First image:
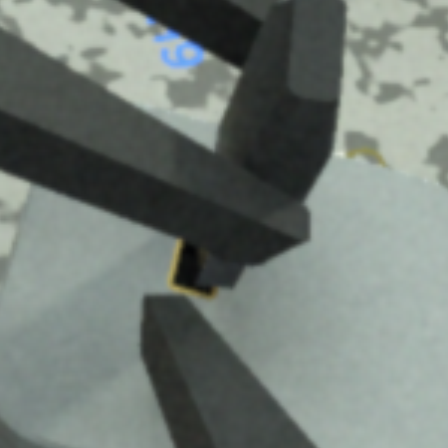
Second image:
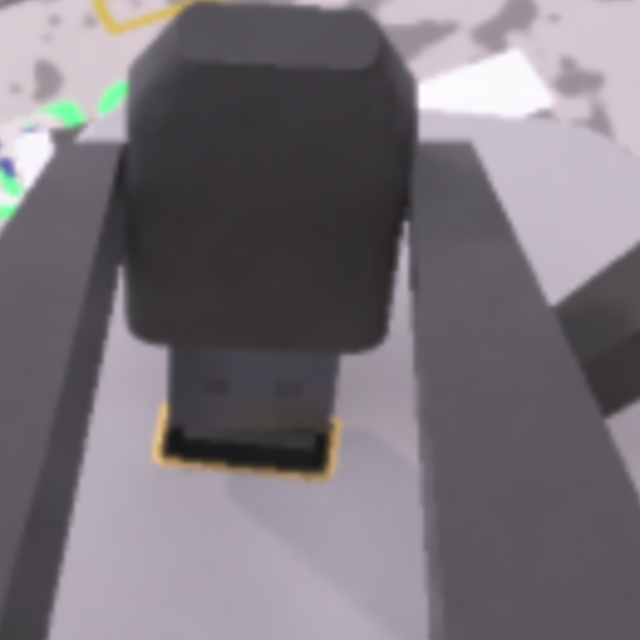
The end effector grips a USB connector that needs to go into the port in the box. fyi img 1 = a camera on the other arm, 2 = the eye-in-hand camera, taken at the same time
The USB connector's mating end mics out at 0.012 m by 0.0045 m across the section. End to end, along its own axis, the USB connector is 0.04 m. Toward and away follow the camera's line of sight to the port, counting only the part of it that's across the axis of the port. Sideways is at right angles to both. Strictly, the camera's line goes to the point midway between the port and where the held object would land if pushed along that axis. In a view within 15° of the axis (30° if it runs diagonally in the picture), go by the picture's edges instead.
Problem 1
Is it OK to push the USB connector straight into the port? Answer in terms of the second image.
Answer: Not yet. Swing the USB connector's tail end 4.1° left, pivoting on its tip. Turn it 6.8° clockwise, as seen from its tail end. Move the USB connector 1.6 mm towards the camera. Then slide it straight in.
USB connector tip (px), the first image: x=219, y=241
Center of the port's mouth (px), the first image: x=201, y=247
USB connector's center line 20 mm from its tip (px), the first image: x=262, y=155
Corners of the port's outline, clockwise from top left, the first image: x=191, y=199, x=231, y=210, x=211, y=296, x=170, y=285
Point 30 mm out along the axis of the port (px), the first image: x=266, y=95
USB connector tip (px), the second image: x=249, y=405
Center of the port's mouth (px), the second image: x=247, y=439
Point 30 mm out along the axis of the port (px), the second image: x=232, y=186
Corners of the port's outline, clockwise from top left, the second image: x=169, y=403, x=335, y=420, x=327, y=476, x=158, y=459
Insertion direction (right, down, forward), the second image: [0.00, 0.61, 0.79]
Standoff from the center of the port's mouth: 2.2 mm
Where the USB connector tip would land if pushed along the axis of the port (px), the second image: x=250, y=421
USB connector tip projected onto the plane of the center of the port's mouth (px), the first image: x=214, y=251

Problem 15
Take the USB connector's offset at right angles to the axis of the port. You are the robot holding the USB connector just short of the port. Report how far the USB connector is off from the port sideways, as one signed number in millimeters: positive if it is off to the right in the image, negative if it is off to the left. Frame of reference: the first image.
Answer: +1.6 mm

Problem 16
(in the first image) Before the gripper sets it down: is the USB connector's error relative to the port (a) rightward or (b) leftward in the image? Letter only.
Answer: a
